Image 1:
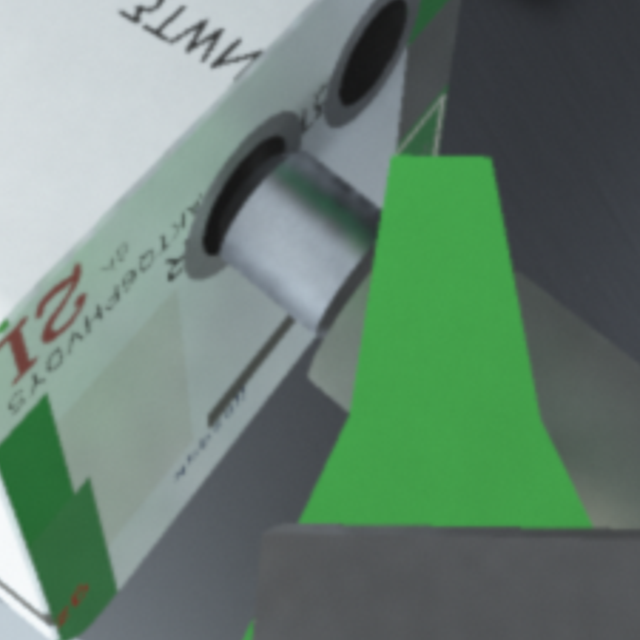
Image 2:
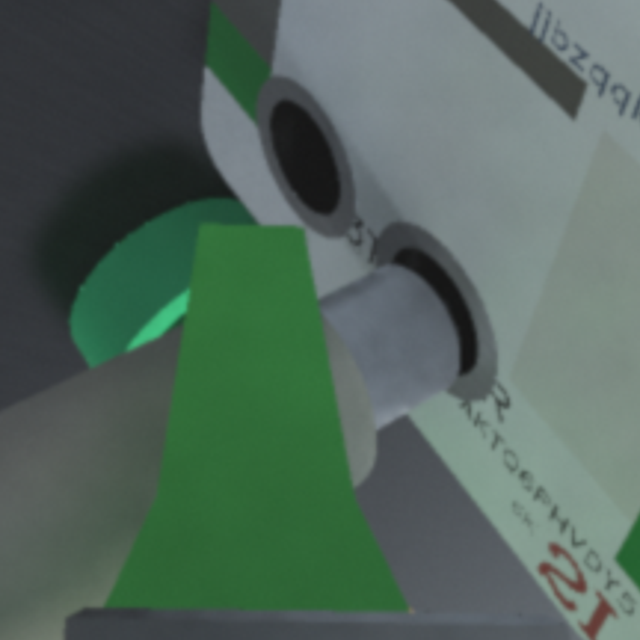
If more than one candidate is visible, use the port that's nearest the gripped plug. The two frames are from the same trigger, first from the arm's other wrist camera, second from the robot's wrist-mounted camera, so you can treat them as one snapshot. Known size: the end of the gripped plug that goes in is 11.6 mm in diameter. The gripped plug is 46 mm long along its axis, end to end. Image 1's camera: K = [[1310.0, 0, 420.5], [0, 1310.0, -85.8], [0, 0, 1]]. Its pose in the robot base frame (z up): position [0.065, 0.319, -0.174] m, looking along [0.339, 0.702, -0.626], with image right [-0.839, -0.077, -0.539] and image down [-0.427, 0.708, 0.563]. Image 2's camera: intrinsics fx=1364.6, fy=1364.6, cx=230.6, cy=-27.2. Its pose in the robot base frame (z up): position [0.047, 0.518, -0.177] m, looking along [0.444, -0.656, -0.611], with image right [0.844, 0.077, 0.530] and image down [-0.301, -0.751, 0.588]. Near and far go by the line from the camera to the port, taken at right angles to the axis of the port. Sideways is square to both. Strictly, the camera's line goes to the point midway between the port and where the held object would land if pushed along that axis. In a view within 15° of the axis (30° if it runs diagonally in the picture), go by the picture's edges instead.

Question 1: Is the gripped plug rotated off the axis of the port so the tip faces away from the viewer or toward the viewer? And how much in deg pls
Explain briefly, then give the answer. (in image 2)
If it were straight, the gripped plug would be seen about 62° from end-on
It's seen about 54° from end-on
Its rear end leans 62 - 54 = 8° toward the viewer, so its tip points away from the viewer
So: Away, 8°

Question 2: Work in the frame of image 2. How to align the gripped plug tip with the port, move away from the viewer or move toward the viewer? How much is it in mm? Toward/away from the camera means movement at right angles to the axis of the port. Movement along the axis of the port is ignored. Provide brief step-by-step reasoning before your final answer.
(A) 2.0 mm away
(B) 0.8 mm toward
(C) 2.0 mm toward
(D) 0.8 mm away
Image 2: tip at [425, 320], port at [433, 310]
Image 1: tip at [251, 193], port at [245, 195]
Let g be the gap along the axis, d the offset away from image 2's camera, and s the offset downward in image 2
s ≈ 0.4 mm
In image 2 it looks 1.0 mm out along the axis: 0.88 g + 0.48 d = 1.0
In image 1 it looks -0.4 mm across the axis (down is positive): -0.78 d + 0.62 s = -0.4
Solving: g = 0.7 mm, d = 0.8 mm
So: B
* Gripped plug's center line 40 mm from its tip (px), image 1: [631, 500]
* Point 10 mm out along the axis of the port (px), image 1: [337, 253]
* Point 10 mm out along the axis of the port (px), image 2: [341, 359]
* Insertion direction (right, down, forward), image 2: [0.84, -0.30, 0.44]
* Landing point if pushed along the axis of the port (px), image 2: [431, 317]
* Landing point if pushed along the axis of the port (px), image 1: [245, 189]
